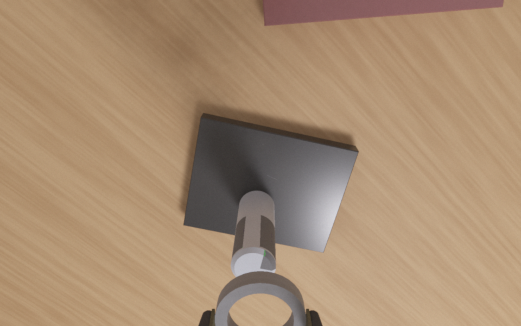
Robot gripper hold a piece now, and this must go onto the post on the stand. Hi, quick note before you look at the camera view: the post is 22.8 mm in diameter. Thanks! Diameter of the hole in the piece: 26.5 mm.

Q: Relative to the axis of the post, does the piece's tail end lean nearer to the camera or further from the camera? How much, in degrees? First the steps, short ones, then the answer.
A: If it were straight, the piece would be seen about 44° from end-on
It's seen about 41° from end-on
Its tail end leans 44 - 41 = 3° nearer to the camera, so its leading end points further from the camera
Final answer: nearer, 3°
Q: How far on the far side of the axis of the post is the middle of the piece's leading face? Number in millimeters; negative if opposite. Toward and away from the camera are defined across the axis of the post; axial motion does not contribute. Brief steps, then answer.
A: Leading end at (260, 307), post at (253, 268)
Gap along the axis ≈ 31.4 mm
Pushed straight on, it lands at (261, 259)
Its miss has a component of 9.6 px nearer to the camera
Scale that way ≈ 1.64 px/mm
Offset = 9.6 / 1.64 = 5.9 mm
Final answer: -5.9
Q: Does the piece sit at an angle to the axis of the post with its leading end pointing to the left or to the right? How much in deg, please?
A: left, 1°
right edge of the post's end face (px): (272, 269)
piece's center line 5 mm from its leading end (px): (260, 316)
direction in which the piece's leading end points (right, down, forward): [0.00, -0.34, 0.94]
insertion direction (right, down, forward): [0.02, -0.39, 0.92]
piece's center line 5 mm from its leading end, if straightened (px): (260, 316)
